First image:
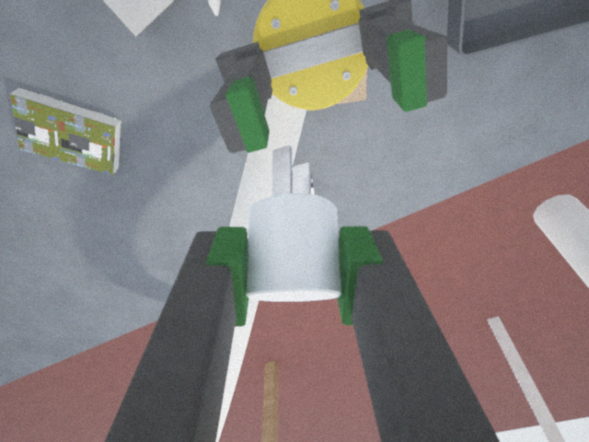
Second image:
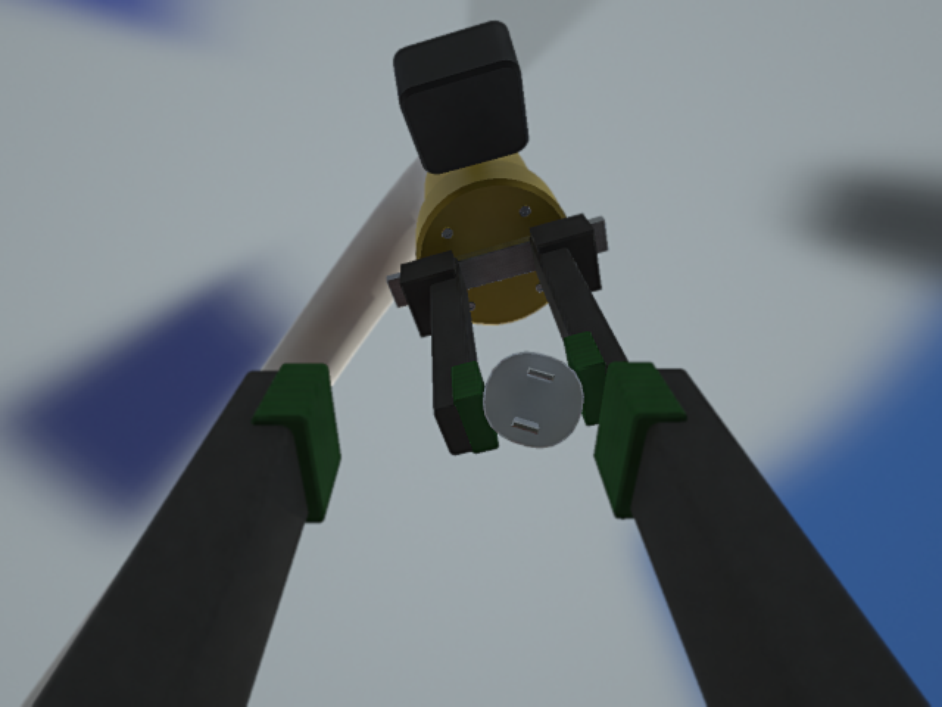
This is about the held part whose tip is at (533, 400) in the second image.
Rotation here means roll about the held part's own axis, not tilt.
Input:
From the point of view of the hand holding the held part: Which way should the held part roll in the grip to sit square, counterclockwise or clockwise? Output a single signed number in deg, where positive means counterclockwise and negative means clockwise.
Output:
-31
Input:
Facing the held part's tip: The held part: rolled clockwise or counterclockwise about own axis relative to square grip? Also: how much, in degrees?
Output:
clockwise, 31°
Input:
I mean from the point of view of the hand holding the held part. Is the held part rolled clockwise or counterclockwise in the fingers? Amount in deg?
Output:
counterclockwise, 31°
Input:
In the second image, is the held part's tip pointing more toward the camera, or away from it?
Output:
toward
